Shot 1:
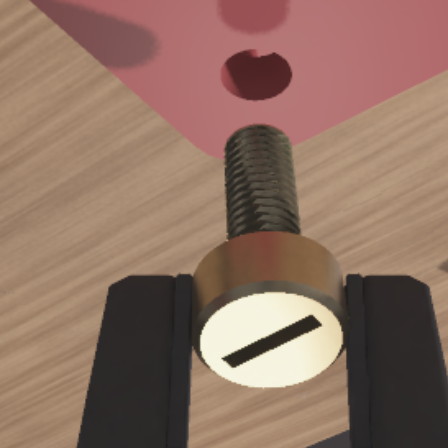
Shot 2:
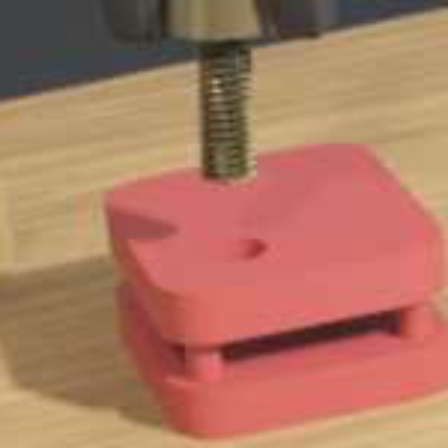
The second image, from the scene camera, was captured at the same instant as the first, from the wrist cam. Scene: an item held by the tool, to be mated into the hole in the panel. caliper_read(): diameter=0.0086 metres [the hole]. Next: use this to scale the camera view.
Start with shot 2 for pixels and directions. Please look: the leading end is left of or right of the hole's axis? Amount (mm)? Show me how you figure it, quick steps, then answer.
Leading end at (227, 177), hole at (237, 249)
Gap along the axis ≈ 11.2 mm
Pushed straight in, it lands at (235, 251)
Its miss has a component of 1.7 px left
Scale that way ≈ 7.09 px/mm
Offset = 1.7 / 7.09 = 0.2 mm
Final answer: 0.2 mm left
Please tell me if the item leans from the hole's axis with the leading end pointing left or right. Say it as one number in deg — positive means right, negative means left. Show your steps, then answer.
Leading end at (227, 177)
20 mm back along its center line: (223, 36)
If it were straight, that would be at (212, 40)
The difference has a component of 11.5 px right
At about 7.35 px/mm, that's 11.5 / 7.35 = 1.6 mm
Its rear end leans asin(1.6 / 20) = 5° that way, so its leading end points left
Final answer: -5
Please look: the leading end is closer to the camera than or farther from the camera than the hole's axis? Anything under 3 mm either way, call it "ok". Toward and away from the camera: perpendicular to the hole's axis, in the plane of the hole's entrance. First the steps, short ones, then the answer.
Shot 2: leading end at (227, 177), hole at (237, 249)
Shot 1: leading end at (257, 148), hole at (256, 75)
Let g be the gap along the axis, d the offset away from shot 2's camera, and s the offset to the right in shot 2
s ≈ -0.2 mm
In shot 2 it looks 10.1 mm out along the axis: 0.93 g + 0.38 d = 10.1
In shot 1 it looks 8.3 mm out along the axis: 0.69 g - 0.66 d - 0.28 s = 8.3
Solving: g = 11.2 mm, d = -0.8 mm
Final answer: ok
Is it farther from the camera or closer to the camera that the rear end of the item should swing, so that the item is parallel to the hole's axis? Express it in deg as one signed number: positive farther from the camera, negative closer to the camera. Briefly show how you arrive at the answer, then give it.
If it were straight, the item would be seen about 69° from end-on
It's seen about 75° from end-on
Its rear end leans 75 - 69 = 6° farther from the camera, so its leading end points closer to the camera
Final answer: -6
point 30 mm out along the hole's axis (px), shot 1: (259, 278)
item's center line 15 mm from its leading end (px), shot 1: (264, 242)
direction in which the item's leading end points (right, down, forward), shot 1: [-0.05, -0.62, 0.79]
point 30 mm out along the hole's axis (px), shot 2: (215, 47)
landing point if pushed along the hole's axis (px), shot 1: (256, 79)
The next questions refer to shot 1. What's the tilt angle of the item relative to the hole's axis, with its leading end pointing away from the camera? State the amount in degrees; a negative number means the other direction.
7
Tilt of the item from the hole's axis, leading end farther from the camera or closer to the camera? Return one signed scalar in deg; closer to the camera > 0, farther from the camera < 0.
-7
